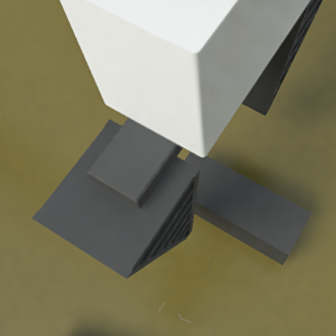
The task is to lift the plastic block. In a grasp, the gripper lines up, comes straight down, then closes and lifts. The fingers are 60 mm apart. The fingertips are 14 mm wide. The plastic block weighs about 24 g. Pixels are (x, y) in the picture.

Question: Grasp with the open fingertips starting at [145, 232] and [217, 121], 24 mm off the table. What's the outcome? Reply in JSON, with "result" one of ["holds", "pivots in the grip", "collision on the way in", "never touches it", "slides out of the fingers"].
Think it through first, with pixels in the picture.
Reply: Way in: clear.
Between the pads: nothing. They close 3 mm short of it.
Answer: {"result": "never touches it"}
